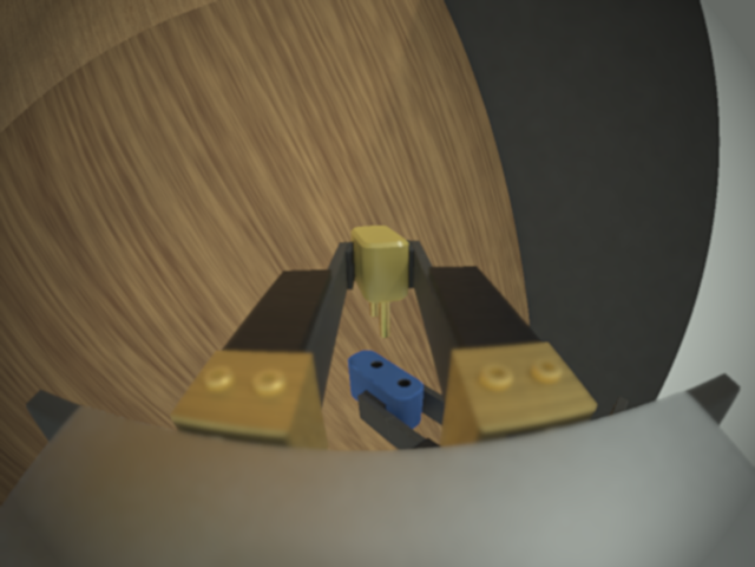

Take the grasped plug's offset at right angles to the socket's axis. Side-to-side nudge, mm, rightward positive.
4.3 mm
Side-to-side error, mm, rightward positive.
-4.3 mm
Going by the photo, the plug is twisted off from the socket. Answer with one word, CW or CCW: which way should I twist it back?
CCW
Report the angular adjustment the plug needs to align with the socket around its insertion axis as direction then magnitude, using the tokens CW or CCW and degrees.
CCW 26.3
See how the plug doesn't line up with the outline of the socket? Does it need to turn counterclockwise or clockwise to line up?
counterclockwise
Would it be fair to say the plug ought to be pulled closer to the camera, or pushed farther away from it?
pulled
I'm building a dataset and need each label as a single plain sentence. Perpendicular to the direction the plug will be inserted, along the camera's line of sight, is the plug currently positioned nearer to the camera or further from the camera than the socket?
It is positioned further from the camera.
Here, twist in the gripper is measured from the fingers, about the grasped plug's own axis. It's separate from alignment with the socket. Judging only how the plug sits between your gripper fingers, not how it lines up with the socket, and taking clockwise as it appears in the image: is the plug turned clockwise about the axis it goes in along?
No
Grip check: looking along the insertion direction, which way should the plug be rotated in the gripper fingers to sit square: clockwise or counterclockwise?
Clockwise
